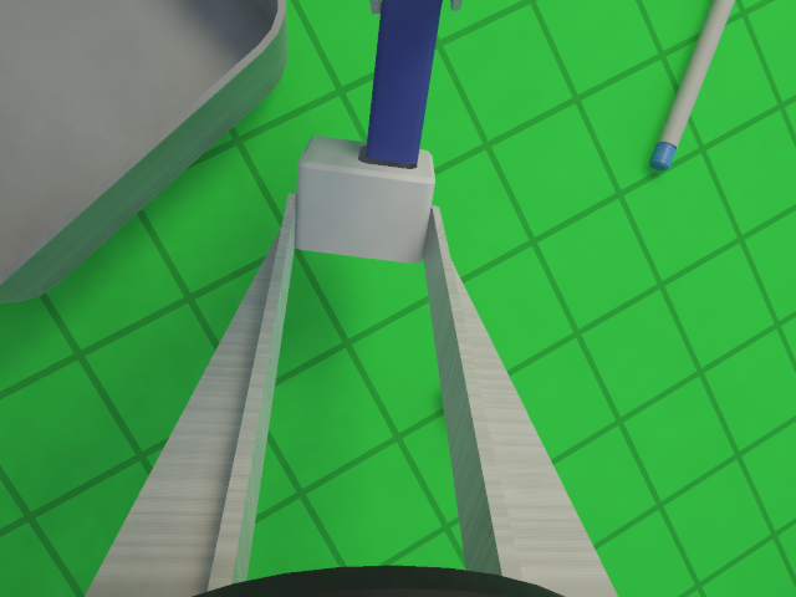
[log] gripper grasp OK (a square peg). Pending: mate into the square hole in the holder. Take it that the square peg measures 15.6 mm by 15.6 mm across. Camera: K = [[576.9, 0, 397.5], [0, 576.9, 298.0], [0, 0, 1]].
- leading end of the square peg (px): [391, 153]
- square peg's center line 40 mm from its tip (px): [410, 7]
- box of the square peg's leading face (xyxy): [364, 142, 417, 164]
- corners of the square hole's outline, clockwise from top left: [361, 144], [416, 151], [417, 170], [357, 162]
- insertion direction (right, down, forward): [-0.13, 0.85, 0.52]
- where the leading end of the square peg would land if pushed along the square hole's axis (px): [391, 157]
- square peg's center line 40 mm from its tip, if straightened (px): [410, 7]

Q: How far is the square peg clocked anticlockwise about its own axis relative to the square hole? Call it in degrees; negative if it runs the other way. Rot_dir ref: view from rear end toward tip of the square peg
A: 0

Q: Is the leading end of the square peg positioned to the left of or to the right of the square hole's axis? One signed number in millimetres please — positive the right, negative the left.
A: 1

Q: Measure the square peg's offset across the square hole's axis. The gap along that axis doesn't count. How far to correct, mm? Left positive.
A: 1 mm
